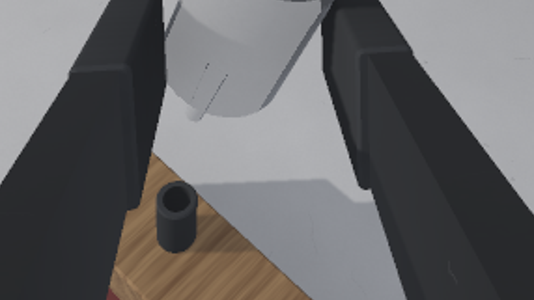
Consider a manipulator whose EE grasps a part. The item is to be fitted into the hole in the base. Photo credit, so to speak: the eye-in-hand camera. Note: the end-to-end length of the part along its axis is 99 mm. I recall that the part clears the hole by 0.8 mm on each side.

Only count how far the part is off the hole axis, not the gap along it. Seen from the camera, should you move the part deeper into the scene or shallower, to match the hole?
Shallower
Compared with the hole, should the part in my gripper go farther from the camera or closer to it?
It should go closer to the camera.
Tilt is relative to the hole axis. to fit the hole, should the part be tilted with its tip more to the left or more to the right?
right
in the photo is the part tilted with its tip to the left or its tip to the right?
left
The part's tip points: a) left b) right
a
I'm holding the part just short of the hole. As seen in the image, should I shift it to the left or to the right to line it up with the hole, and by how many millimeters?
To the left, 3.2 mm
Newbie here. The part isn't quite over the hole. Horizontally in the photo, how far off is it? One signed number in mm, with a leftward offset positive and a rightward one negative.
-3.2 mm
